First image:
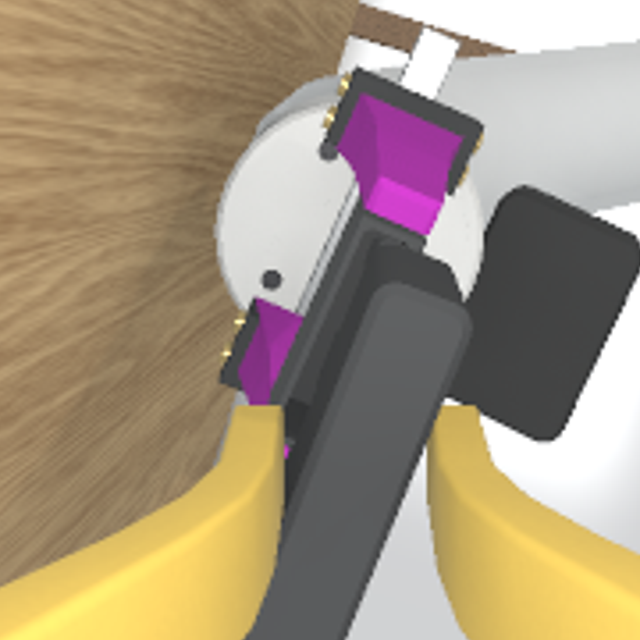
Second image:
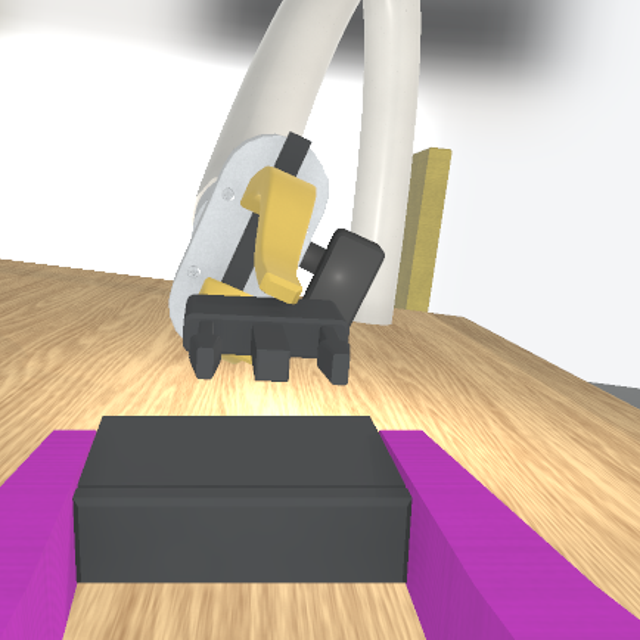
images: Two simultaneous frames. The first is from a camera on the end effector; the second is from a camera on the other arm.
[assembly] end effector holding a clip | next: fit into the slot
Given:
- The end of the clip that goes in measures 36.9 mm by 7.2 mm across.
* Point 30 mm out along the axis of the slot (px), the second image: (231, 383)
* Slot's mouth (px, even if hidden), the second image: (236, 450)
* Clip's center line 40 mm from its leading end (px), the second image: (261, 317)
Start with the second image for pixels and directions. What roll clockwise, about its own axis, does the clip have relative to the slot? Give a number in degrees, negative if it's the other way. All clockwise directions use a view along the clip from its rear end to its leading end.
-3
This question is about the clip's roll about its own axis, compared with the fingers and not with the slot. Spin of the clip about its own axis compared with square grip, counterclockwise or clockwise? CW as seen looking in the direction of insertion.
Clockwise
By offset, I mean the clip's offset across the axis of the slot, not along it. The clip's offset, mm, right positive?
8.9 mm
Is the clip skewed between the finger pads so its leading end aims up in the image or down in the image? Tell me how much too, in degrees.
0°
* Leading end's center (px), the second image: (272, 366)
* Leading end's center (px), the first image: (353, 363)
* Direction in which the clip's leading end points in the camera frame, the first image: [0.00, -0.14, 0.99]
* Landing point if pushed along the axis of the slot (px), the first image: (353, 284)
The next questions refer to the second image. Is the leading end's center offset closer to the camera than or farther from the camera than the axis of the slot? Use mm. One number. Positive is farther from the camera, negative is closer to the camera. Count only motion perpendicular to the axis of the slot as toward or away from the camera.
3.6
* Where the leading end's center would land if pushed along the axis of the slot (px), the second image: (295, 463)
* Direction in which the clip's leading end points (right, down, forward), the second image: [0.00, 0.22, -0.97]
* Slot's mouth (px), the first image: (343, 340)
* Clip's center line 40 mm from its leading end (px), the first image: (352, 475)
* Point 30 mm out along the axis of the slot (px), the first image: (341, 395)
